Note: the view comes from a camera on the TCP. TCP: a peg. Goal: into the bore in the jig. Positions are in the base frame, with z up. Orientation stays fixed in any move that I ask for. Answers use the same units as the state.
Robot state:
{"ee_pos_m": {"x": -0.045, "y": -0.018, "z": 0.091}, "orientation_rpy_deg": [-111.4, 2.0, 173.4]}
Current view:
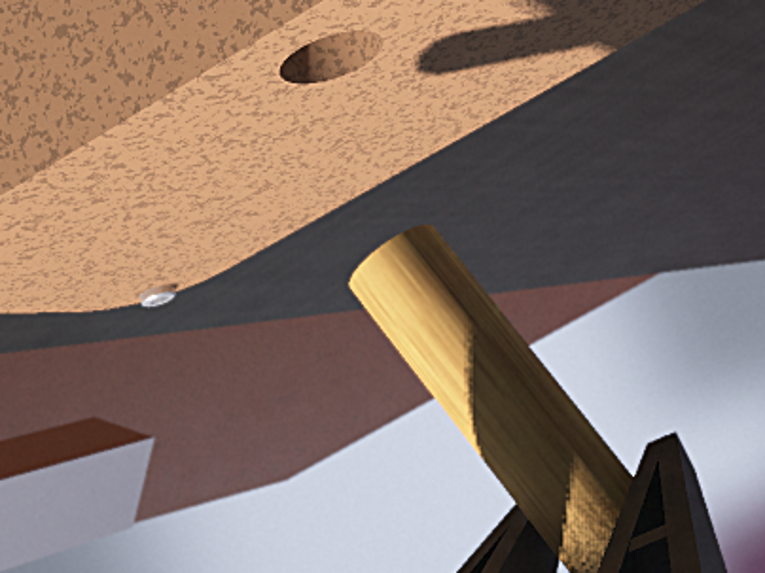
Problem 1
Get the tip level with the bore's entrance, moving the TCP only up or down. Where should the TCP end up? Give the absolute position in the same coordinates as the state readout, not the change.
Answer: {"x": -0.045, "y": -0.018, "z": 0.071}
